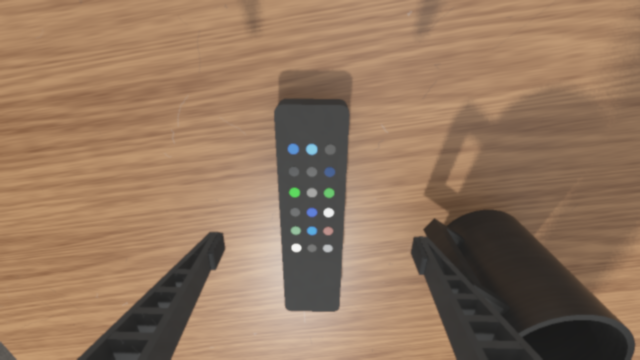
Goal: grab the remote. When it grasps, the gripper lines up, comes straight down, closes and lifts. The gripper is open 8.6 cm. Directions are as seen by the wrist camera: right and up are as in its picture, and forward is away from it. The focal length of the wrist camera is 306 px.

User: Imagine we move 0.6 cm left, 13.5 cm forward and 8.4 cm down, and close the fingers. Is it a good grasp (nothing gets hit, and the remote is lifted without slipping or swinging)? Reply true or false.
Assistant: false

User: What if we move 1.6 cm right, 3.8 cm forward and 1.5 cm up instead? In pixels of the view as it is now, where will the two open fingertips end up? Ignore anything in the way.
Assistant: [272, 201] and [418, 204]

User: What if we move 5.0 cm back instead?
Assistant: [171, 273] and [462, 280]
